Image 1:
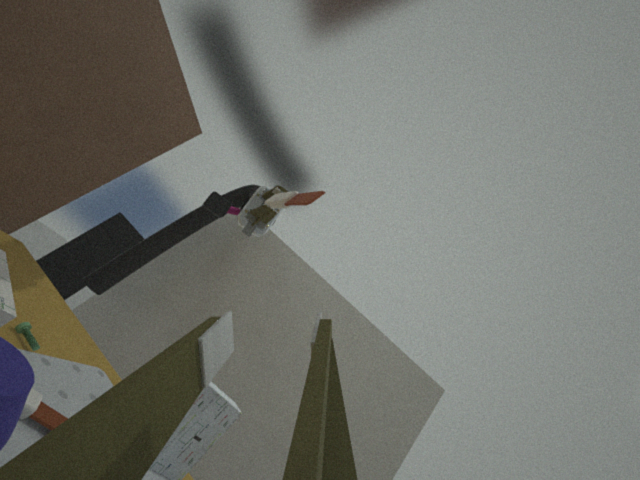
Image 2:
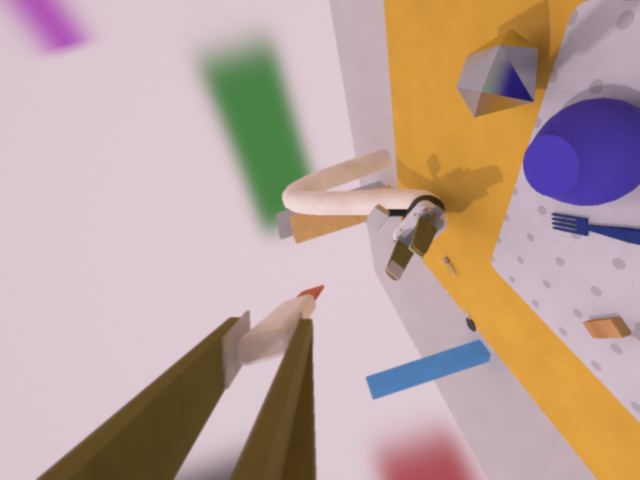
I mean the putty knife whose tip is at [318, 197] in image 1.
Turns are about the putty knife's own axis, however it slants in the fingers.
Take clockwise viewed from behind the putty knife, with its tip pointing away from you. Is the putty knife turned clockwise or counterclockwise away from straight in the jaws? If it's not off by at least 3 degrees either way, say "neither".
Counterclockwise
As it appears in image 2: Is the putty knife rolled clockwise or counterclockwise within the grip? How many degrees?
Counterclockwise, 18 degrees
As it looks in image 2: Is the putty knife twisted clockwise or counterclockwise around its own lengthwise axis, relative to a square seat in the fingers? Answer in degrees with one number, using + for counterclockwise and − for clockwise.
18
